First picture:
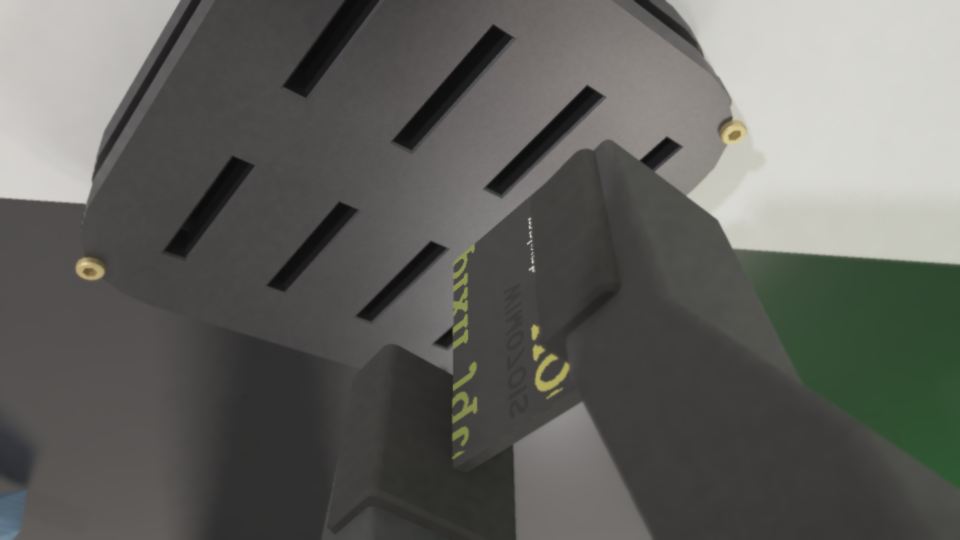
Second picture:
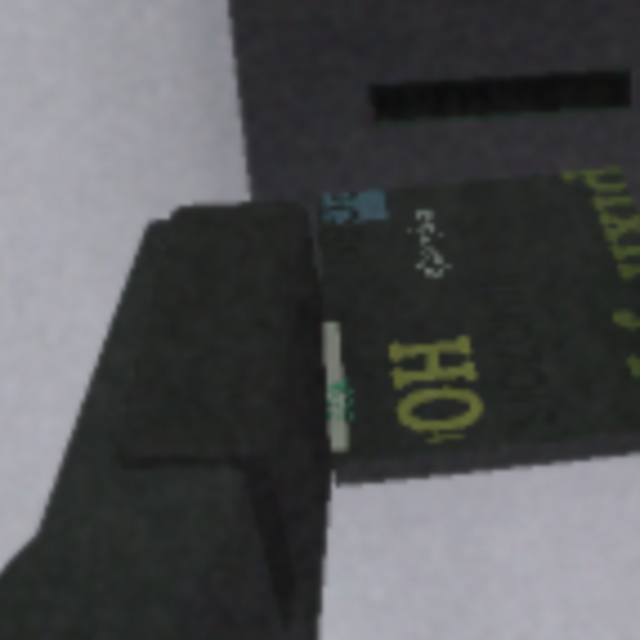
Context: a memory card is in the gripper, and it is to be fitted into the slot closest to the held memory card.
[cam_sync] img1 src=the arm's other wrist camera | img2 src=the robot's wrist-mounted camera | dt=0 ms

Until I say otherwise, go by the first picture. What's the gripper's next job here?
Tilt the memory card's tail end 7° to the right and 3° further from the camera, pivoting on its leading end. Shift the memory card 5.2 mm to the left and 0.9 mm further from the camera. Then slide it straight in.
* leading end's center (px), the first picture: (516, 215)
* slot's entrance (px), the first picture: (450, 93)
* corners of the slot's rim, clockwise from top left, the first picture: (493, 27), (512, 39), (411, 152), (392, 142)
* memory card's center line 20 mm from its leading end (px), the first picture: (523, 337)
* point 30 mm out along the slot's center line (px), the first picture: (479, 233)
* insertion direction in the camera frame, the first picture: [-0.15, -0.75, 0.64]
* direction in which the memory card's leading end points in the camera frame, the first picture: [-0.02, -0.75, 0.67]
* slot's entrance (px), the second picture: (502, 97)
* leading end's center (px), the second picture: (468, 192)
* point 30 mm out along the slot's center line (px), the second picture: (528, 224)
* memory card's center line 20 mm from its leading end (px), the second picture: (504, 340)
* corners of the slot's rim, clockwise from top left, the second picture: (370, 87), (631, 71), (631, 107), (373, 123)
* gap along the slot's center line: 29.2 mm
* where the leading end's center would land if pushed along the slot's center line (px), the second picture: (455, 73)
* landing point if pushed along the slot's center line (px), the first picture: (482, 81)

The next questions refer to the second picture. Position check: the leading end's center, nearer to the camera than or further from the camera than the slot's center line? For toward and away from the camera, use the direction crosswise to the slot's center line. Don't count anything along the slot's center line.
nearer

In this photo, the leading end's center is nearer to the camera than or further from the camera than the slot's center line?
nearer
